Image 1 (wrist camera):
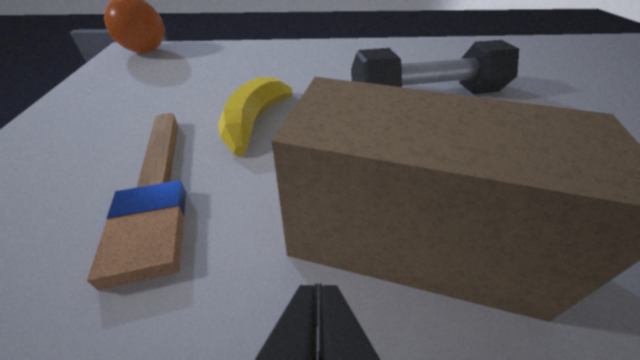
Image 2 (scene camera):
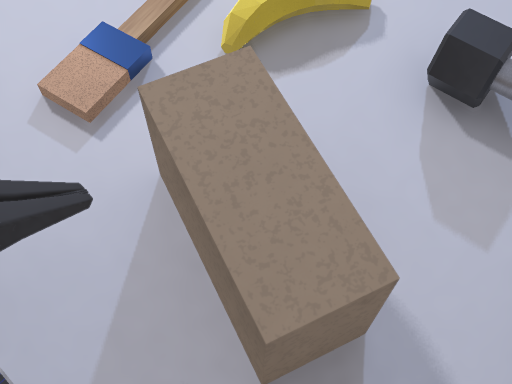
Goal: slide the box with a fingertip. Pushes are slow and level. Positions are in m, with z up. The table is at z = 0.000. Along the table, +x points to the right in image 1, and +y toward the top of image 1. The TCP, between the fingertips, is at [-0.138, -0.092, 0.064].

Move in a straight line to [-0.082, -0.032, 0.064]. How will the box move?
It slides along with almost no turn.
